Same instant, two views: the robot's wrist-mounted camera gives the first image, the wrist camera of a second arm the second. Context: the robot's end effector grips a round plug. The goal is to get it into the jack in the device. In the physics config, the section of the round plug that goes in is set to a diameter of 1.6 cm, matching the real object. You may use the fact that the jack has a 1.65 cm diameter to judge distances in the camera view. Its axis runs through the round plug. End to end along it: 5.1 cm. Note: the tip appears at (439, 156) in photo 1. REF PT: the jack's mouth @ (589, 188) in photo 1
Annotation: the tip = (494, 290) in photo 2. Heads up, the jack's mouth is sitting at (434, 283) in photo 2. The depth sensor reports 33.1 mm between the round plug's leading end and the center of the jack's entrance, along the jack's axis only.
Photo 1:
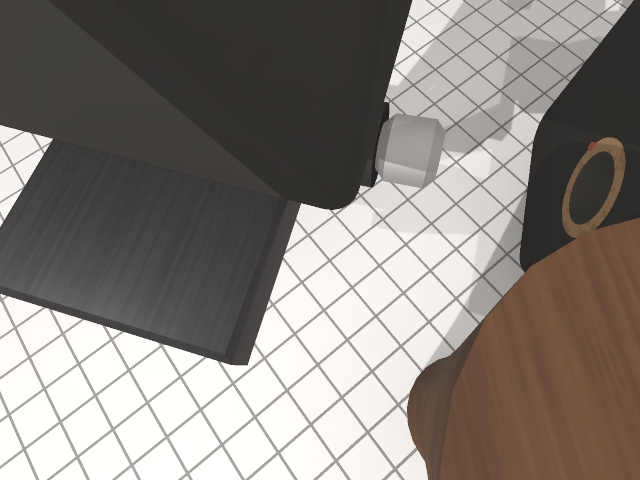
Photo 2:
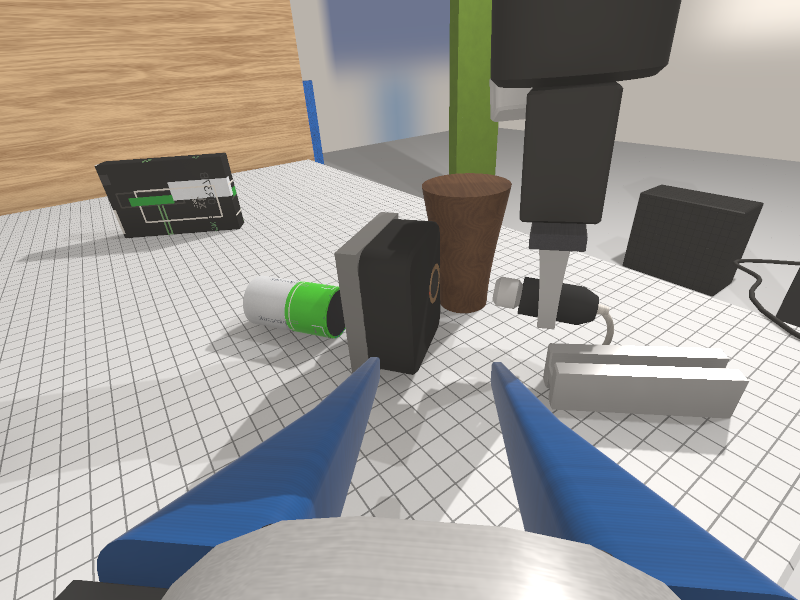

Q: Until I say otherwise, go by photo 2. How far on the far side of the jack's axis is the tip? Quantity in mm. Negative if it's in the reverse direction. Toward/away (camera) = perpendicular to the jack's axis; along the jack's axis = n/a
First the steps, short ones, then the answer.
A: Photo 2: tip at (494, 290), jack at (434, 283)
Photo 1: tip at (439, 156), jack at (589, 188)
Let g be the gap along the axis, d the offset away from photo 2's camera, and s the offset downward in photo 2
s ≈ 0.0 mm
In photo 2 it looks 32.2 mm out along the axis: 0.97 g + 0.23 d = 32.2
In photo 1 it looks 0.0 mm across the axis (down is positive): 1.0 d + 0.07 s = 0.0
Solving: g = 33.2 mm, d = 0.0 mm
Final answer: 0.0

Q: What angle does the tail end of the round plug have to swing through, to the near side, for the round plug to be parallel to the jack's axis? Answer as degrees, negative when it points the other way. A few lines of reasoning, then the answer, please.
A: If it were straight, the round plug would be seen about 85° from end-on
It's seen about 87° from end-on
Its tail end leans 87 - 85 = 2° to the far side, so its tip points to the near side
Final answer: +2

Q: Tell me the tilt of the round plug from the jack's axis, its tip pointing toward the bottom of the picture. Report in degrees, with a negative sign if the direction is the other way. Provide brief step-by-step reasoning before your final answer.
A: Tip at (494, 290)
50 mm back along its center line: (593, 308)
If it were straight, that would be at (595, 301)
The difference has a component of 6.9 px toward the bottom of the picture
At about 1.99 px/mm, that's 6.9 / 1.99 = 3.5 mm
Its tail end leans asin(3.5 / 50) = 4° that way, so its tip points toward the top of the picture
Final answer: -4
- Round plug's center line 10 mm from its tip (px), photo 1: (397, 149)
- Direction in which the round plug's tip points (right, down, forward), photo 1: [0.96, 0.21, -0.20]
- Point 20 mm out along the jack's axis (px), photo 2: (470, 287)
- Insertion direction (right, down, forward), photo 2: [-0.94, -0.12, 0.31]
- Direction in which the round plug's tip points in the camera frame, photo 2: [-0.95, -0.19, 0.26]
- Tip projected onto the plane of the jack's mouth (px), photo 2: (434, 283)
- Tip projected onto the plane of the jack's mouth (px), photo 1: (589, 188)

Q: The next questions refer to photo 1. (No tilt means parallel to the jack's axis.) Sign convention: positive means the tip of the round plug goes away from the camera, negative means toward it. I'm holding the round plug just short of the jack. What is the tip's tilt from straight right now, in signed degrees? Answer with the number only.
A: -4
